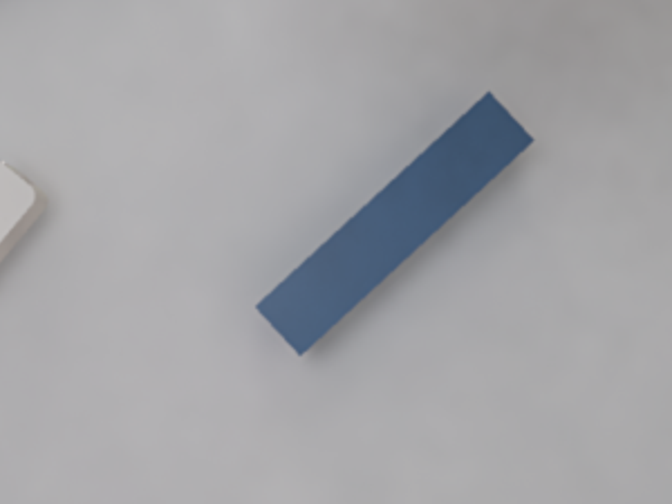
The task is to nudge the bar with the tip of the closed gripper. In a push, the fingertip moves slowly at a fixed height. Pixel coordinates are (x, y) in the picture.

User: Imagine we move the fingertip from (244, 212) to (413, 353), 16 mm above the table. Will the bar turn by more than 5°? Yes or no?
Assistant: Yes
